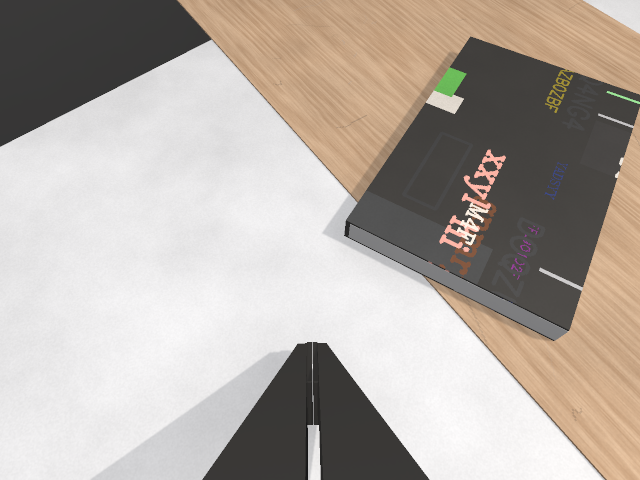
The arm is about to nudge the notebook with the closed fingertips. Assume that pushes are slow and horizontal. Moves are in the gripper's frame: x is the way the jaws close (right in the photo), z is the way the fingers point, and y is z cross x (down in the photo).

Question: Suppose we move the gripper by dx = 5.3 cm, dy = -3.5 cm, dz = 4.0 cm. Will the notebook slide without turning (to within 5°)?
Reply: Yes

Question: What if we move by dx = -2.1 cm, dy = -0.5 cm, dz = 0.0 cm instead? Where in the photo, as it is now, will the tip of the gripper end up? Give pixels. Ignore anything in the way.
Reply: (253, 350)

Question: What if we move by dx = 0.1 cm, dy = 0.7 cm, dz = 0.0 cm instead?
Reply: (314, 377)

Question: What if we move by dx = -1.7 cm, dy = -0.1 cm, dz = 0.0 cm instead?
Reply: (263, 361)
